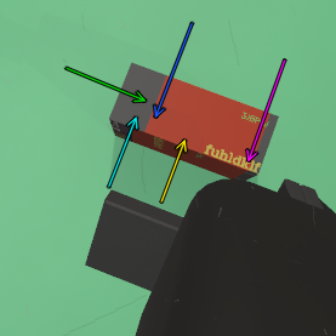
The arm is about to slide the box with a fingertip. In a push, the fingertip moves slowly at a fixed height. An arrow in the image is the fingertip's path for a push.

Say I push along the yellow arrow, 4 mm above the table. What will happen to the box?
It slides along with almost no turn.
